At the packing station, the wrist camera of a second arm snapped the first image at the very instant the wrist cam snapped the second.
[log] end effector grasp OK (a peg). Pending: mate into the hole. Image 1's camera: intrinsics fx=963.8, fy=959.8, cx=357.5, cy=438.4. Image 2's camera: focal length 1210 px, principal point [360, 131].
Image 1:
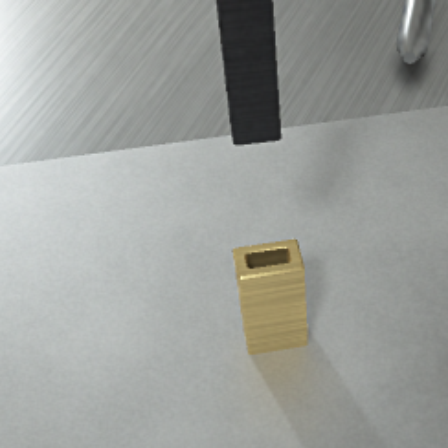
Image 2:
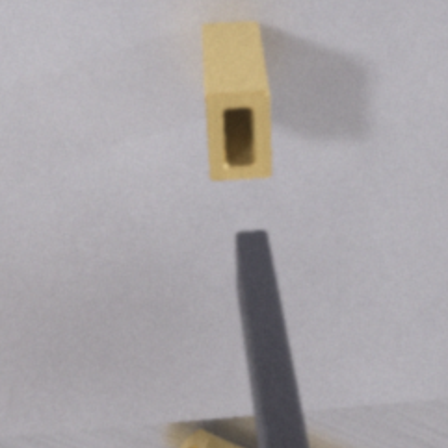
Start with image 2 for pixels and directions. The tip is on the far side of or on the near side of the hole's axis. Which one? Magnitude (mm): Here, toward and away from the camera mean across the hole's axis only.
0 mm
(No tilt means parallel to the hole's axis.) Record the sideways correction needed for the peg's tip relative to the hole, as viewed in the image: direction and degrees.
Right, 2°
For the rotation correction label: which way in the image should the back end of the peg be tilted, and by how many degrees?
Left, 2°
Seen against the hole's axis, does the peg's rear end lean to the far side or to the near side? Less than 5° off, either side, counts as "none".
none
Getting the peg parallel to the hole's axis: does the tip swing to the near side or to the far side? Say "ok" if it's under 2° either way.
ok
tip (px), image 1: [256, 137]
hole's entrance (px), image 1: [268, 257]
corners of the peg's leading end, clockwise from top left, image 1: [230, 133], [279, 128], [282, 141], [233, 147]
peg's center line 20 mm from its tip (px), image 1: [246, 26]
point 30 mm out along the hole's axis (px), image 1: [256, 131]
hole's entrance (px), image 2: [239, 138]
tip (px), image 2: [251, 260]
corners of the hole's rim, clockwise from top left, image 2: [222, 109], [253, 107], [256, 166], [225, 168]
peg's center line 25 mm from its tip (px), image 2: [277, 416]
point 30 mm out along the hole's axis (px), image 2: [252, 268]
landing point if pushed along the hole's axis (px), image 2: [239, 137]
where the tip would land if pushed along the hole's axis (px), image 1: [267, 257]
